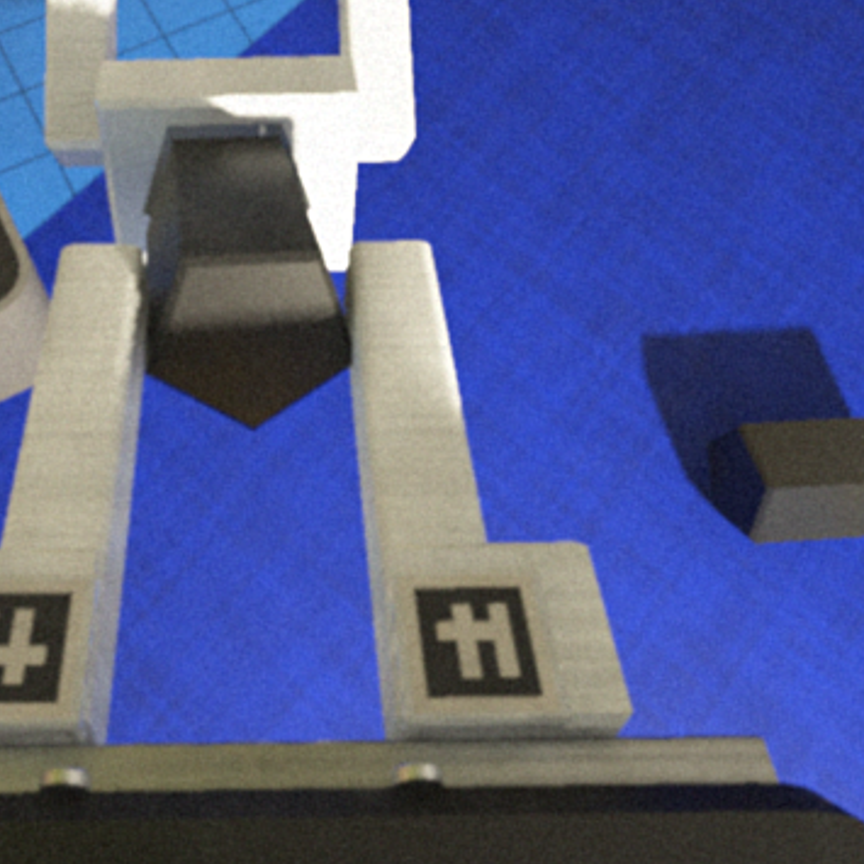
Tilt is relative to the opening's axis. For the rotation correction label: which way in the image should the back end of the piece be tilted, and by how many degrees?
Left, 4°

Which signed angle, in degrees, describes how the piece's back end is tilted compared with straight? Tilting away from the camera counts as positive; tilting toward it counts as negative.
-14°

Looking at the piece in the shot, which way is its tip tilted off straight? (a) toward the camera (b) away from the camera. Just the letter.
b
